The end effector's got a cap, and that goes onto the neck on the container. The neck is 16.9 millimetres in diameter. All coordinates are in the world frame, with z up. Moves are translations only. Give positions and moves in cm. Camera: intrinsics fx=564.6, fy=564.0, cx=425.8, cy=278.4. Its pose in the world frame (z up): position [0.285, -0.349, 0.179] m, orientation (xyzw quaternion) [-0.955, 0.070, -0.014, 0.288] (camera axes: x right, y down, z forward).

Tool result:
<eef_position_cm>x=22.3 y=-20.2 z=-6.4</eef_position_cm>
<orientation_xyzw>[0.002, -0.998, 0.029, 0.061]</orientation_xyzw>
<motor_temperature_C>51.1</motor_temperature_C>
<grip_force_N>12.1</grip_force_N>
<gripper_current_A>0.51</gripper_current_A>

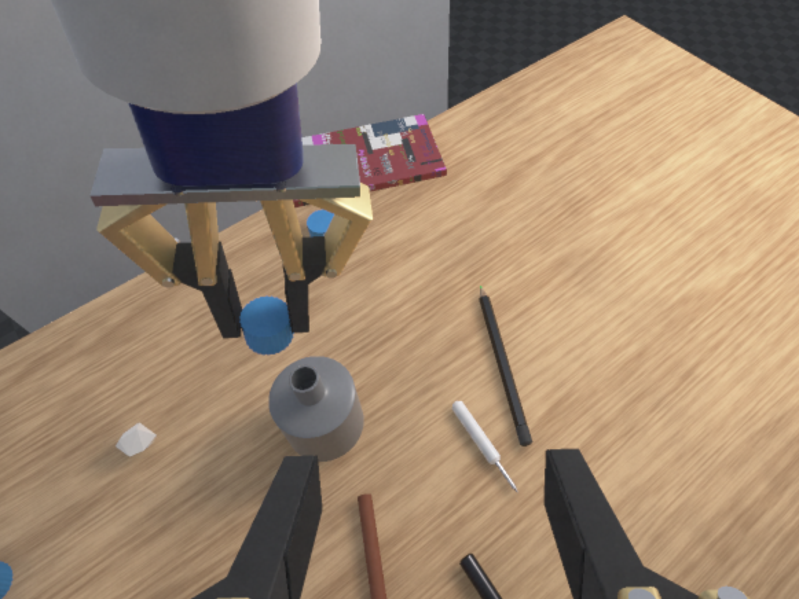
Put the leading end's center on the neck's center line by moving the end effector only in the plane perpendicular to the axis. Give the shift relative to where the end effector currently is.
x=1.0 y=-0.9 z=0.0

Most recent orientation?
[0.002, -0.998, 0.029, 0.061]

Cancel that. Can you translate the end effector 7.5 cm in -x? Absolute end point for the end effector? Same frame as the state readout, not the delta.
x=14.8 y=-20.2 z=-6.4
